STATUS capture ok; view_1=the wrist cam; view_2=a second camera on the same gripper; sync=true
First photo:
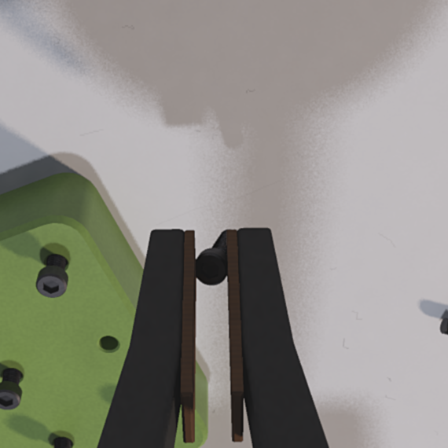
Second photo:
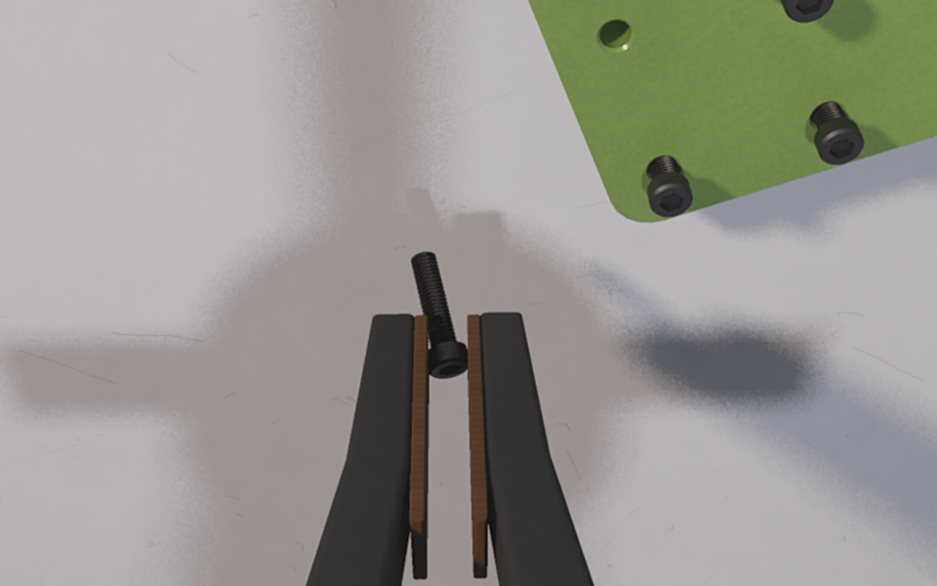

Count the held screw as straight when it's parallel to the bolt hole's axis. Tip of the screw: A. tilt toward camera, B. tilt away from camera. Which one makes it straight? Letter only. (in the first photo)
A

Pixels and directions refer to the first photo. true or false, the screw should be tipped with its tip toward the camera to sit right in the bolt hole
true

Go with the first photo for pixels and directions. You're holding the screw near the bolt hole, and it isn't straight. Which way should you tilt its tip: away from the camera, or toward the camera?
toward

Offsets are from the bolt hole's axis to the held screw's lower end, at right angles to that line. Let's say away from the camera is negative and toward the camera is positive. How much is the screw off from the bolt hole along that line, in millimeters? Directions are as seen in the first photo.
+35.3 mm

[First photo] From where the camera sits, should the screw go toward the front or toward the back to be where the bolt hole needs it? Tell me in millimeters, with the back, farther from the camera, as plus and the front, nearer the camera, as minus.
+35.3 mm

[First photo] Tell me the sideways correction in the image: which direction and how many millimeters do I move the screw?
Left, 23.6 mm

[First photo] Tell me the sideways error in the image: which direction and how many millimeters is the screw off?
Right, 23.6 mm

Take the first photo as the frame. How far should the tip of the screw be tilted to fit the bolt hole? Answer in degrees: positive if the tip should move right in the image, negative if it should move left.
-13°

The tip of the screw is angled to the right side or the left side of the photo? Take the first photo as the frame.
It is angled to the right side.
